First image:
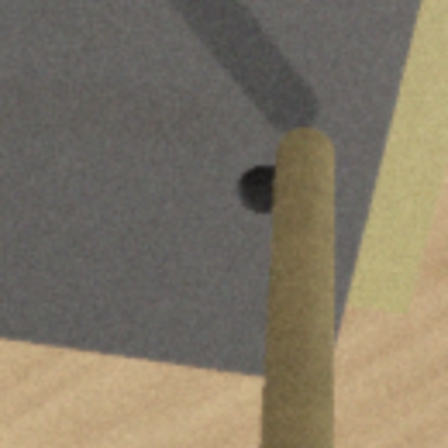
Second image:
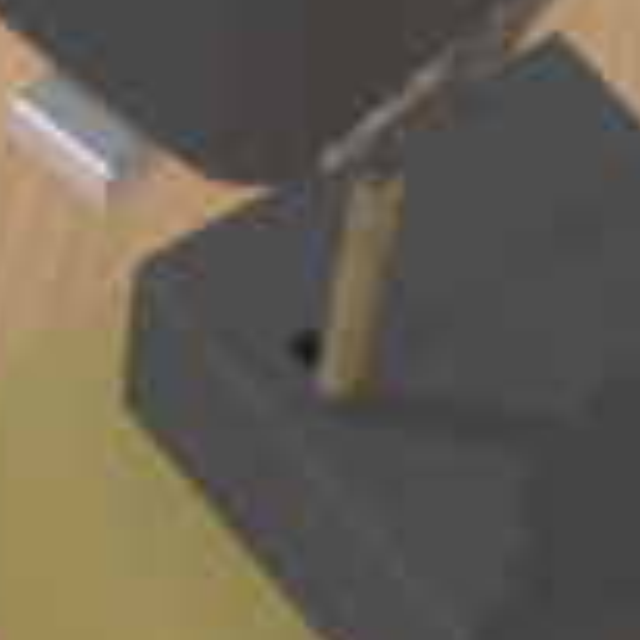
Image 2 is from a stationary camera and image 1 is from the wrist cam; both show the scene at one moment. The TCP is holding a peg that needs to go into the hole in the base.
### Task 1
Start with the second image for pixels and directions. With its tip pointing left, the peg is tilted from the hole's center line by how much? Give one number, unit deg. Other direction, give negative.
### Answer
1

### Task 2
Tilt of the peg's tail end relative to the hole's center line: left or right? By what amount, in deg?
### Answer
1 degree right

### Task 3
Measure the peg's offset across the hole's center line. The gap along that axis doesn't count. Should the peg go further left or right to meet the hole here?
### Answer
left

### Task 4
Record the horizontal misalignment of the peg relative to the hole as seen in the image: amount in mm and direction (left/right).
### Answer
4 mm right

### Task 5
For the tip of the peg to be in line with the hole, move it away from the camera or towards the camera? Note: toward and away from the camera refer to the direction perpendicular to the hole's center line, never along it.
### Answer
Away

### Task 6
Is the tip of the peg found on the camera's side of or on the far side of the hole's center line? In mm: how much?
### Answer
7 mm to the camera's side
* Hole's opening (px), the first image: (265, 189)
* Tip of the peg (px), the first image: (305, 152)
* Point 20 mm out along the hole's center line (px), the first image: (265, 341)
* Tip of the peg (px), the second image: (339, 380)
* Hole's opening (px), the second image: (313, 348)
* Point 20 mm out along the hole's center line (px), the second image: (329, 247)
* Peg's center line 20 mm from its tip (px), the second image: (360, 274)
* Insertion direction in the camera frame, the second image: [-0.11, 0.61, 0.79]
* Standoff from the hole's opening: 4 mm
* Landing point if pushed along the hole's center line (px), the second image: (336, 400)
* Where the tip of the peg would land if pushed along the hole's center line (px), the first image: (304, 125)
